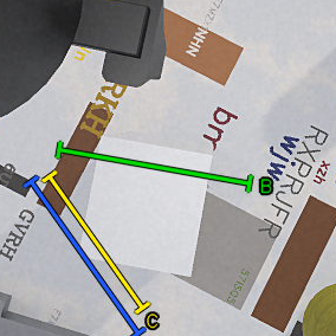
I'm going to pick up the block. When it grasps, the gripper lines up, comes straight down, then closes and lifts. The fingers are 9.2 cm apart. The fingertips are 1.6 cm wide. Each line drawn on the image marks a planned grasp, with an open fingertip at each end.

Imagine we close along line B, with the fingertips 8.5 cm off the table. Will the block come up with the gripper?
No
